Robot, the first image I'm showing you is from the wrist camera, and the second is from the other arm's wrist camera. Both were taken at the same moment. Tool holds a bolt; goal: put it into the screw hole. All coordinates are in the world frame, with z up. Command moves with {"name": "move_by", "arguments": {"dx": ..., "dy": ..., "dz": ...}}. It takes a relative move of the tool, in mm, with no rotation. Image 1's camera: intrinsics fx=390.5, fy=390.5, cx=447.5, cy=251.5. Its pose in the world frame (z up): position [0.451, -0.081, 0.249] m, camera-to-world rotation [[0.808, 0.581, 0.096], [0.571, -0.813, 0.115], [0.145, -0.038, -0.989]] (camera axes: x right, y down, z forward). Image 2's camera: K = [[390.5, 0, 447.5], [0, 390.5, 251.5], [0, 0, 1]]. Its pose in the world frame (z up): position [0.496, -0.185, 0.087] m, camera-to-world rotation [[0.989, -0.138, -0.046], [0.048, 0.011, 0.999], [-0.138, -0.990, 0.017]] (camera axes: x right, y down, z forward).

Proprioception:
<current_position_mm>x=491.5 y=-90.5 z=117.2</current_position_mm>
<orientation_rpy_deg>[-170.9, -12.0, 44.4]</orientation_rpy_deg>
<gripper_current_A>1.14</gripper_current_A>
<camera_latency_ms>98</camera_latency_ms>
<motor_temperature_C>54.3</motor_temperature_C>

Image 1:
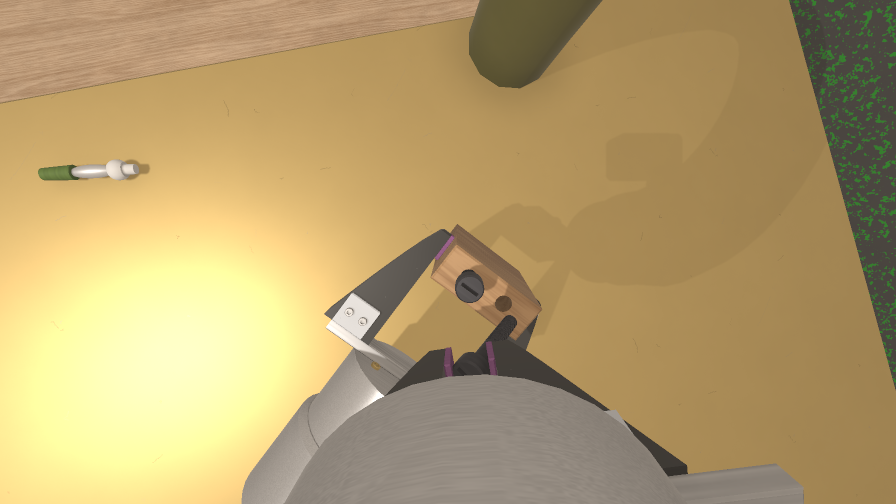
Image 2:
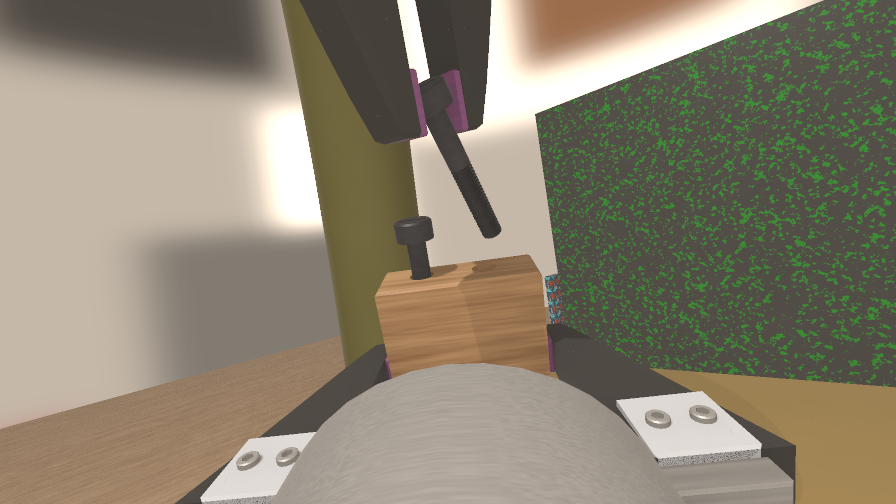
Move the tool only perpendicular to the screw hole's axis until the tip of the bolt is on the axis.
{"name": "move_by", "arguments": {"dx": -3.6, "dy": 2.0, "dz": 0.6}}
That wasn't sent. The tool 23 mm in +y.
{"name": "move_by", "arguments": {"dx": 0.0, "dy": 23.0, "dz": 0.0}}
